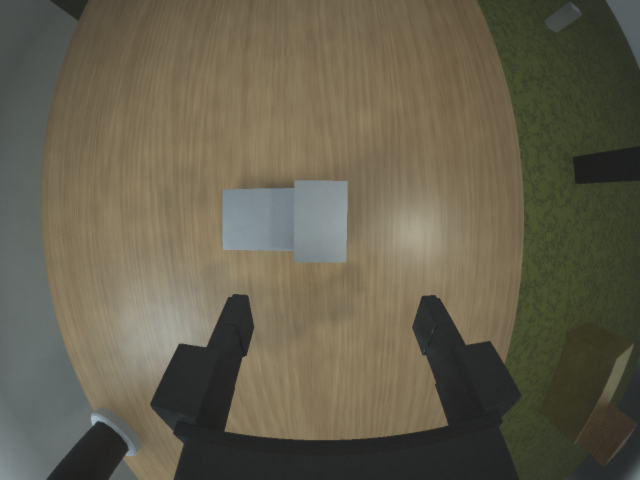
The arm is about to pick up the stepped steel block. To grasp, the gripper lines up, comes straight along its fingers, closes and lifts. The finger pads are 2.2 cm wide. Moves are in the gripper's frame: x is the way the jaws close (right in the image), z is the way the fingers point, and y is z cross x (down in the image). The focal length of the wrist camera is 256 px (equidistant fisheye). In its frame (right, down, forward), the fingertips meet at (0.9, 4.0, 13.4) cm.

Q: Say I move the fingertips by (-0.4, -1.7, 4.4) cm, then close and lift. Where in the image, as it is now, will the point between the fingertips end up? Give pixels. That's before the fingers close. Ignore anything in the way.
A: (327, 248)

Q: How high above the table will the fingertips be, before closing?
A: 3.4 cm

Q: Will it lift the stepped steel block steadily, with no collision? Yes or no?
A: Yes
